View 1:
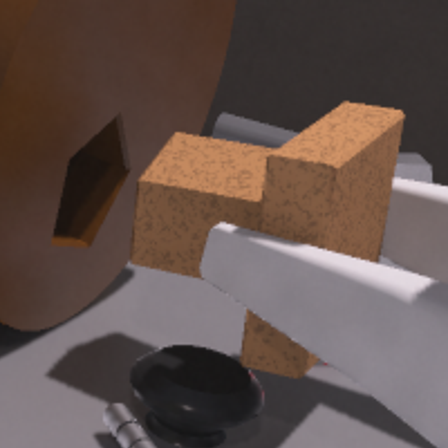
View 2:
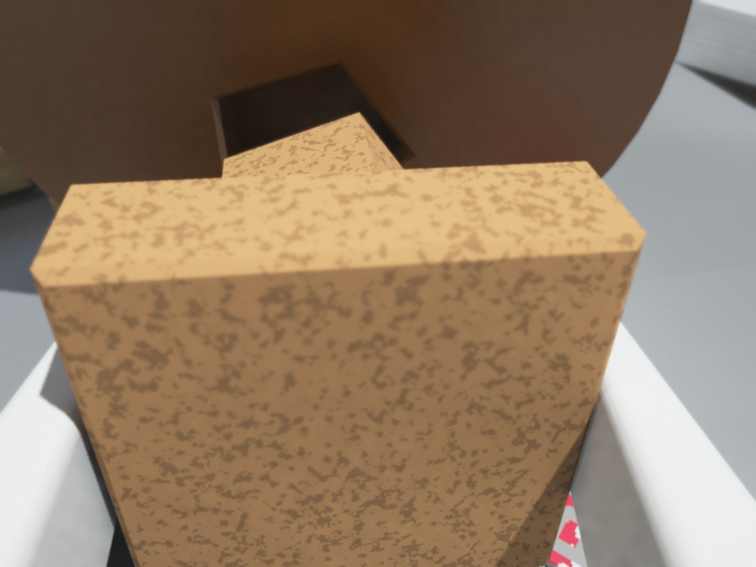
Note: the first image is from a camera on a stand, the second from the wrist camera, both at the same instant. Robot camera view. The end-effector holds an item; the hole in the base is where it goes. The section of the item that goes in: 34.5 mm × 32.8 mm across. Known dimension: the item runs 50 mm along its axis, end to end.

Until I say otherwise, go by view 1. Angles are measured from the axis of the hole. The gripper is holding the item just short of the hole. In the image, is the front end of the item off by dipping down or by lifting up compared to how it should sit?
down

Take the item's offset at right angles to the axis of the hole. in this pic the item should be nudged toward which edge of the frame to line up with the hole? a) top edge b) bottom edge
b

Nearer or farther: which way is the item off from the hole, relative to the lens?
Farther
